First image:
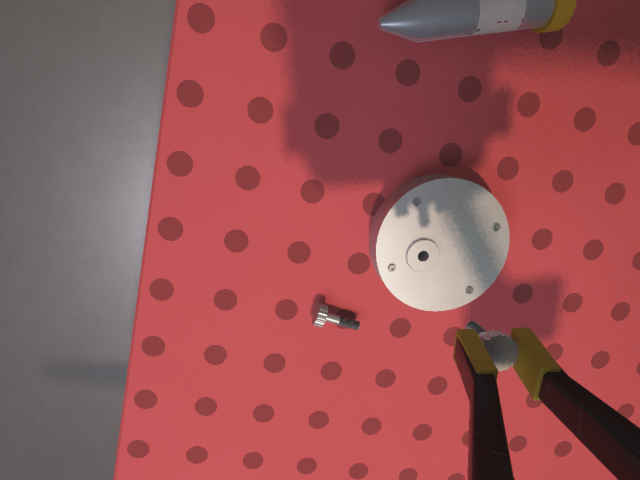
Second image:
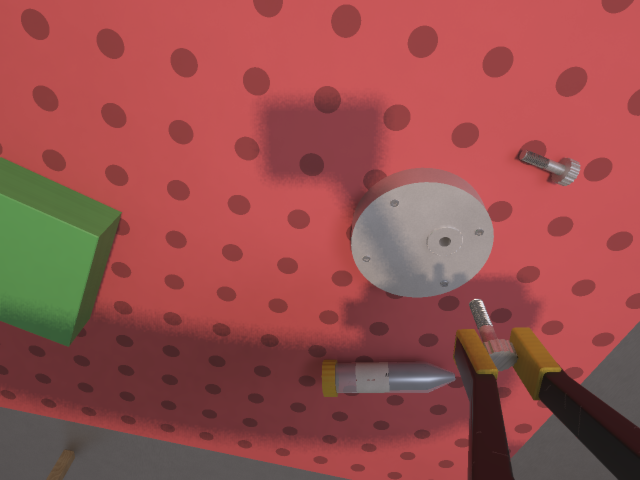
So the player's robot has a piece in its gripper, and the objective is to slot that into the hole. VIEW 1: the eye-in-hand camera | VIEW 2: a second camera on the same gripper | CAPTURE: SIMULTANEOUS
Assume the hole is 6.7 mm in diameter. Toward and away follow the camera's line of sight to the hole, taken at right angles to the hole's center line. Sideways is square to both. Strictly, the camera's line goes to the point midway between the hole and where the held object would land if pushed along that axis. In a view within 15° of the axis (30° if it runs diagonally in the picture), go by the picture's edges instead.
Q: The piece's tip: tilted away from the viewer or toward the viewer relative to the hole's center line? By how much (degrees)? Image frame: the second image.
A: Toward, 9 degrees
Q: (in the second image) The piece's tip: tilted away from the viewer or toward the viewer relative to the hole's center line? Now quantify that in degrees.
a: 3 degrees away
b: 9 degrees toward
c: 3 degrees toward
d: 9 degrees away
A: b
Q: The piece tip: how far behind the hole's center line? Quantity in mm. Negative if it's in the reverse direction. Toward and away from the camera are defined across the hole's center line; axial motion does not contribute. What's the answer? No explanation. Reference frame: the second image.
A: -11.3
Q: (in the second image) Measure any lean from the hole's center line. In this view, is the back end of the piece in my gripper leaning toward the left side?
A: No
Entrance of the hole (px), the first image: (423, 256)
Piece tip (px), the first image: (471, 327)
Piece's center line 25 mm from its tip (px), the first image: (495, 349)
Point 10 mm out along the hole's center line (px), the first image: (429, 261)
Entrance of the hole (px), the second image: (444, 241)
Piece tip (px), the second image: (475, 302)
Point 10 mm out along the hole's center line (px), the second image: (447, 252)
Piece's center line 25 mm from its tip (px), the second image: (495, 353)
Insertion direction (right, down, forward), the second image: [0.09, -0.55, 0.83]
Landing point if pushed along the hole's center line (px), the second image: (449, 223)
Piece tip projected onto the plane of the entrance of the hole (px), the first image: (421, 276)
